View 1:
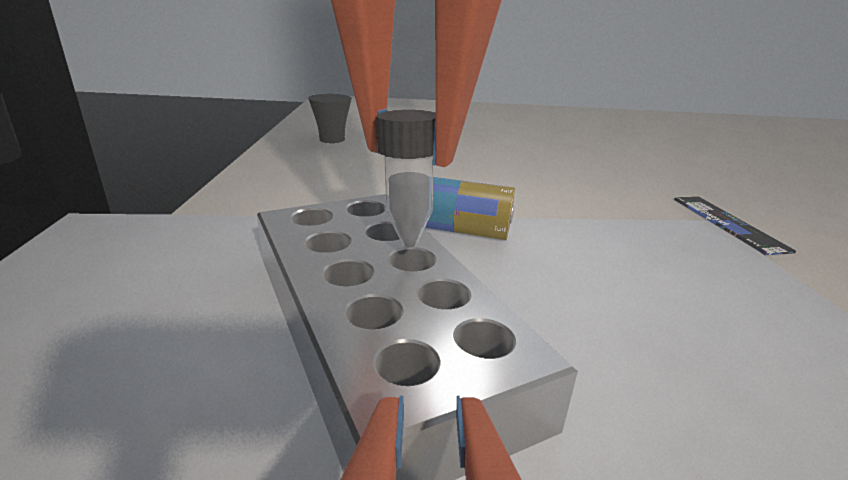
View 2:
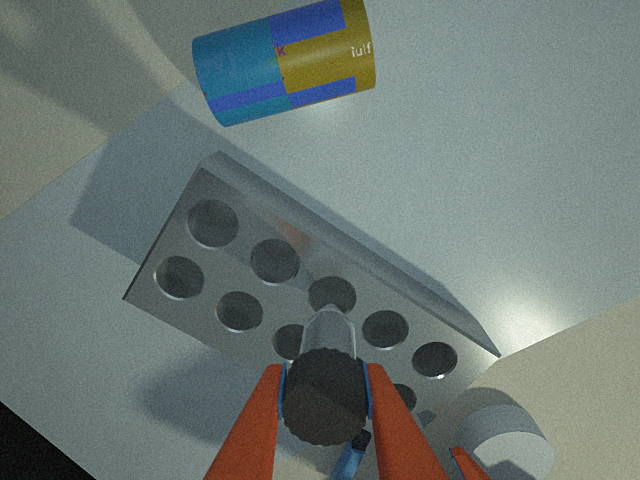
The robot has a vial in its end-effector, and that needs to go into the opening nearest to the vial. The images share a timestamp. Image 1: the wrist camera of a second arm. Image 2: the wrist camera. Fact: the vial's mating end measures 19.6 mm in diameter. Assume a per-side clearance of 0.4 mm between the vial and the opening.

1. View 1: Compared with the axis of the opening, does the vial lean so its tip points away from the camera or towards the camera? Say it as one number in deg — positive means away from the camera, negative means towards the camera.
-2
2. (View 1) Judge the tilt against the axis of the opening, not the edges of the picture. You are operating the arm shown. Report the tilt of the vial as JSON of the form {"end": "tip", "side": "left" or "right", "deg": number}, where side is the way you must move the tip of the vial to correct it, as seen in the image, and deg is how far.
{"end": "tip", "side": "left", "deg": 2}
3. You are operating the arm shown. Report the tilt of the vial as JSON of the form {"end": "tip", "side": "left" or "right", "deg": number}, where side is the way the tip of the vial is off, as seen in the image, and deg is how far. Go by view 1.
{"end": "tip", "side": "right", "deg": 2}
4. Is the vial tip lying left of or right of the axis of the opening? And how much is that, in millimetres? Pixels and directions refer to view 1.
left, 1.1 mm
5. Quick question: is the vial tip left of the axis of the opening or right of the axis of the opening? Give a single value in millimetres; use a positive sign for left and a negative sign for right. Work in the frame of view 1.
1.1
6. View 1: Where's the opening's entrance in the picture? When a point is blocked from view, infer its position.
(412, 258)
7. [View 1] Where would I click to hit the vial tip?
(409, 247)
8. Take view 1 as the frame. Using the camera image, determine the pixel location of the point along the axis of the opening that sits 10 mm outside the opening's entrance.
(412, 238)
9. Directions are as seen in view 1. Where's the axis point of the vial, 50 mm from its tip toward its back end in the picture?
(408, 132)
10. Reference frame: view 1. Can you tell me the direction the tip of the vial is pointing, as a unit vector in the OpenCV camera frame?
[0.00, 0.90, 0.43]
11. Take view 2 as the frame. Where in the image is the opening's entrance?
(331, 298)
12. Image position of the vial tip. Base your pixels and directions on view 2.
(330, 308)
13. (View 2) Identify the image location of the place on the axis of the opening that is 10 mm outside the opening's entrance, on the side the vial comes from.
(331, 310)
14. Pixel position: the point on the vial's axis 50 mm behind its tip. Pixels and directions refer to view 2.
(324, 396)
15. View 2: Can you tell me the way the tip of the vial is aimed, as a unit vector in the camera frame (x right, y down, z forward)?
[0.06, -0.35, 0.93]
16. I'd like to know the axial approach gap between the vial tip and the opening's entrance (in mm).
6.3 mm
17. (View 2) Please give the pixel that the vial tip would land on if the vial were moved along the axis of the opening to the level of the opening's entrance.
(330, 300)
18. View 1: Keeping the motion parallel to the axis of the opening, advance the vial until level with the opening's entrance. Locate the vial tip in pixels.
(409, 259)
